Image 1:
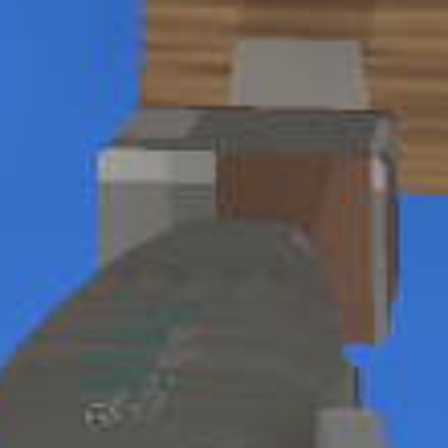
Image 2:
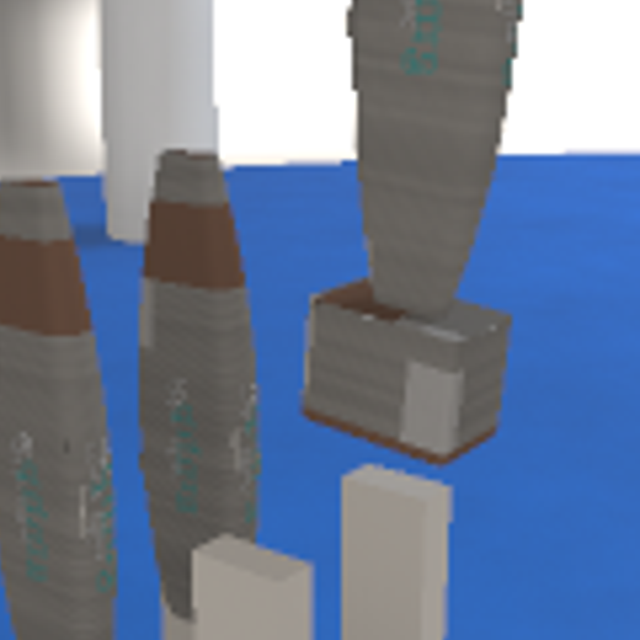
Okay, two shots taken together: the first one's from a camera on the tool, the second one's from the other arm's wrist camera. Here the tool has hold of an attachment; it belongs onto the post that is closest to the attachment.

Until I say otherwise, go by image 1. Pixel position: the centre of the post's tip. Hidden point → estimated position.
(298, 207)
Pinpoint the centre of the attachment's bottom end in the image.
(264, 192)
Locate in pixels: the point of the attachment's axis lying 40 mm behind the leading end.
(179, 379)
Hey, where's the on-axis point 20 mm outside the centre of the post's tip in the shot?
(299, 290)
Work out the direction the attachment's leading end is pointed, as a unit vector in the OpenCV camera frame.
[0.19, -0.04, 0.98]
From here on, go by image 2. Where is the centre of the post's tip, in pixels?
(395, 481)
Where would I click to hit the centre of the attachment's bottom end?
(398, 426)
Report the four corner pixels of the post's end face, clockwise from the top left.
(341, 476), (367, 463), (450, 485), (425, 500)
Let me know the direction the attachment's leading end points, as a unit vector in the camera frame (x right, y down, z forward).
[-0.04, 0.93, 0.36]
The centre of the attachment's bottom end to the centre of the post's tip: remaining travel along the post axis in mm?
8.1 mm
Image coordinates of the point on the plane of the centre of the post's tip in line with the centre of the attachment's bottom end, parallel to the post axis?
(397, 494)
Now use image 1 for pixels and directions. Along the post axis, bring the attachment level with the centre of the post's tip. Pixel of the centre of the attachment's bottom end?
(265, 163)
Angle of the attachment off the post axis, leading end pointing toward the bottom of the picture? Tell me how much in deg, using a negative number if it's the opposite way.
0.4
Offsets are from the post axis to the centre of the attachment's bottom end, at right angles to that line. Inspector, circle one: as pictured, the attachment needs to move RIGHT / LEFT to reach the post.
Right
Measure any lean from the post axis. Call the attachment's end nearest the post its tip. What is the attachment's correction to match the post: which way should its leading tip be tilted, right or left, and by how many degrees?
Left, 5.8 degrees
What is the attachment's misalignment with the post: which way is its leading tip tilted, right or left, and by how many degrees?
Right, 5.8 degrees
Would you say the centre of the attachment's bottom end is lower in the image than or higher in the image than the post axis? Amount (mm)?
Higher, 3.2 mm
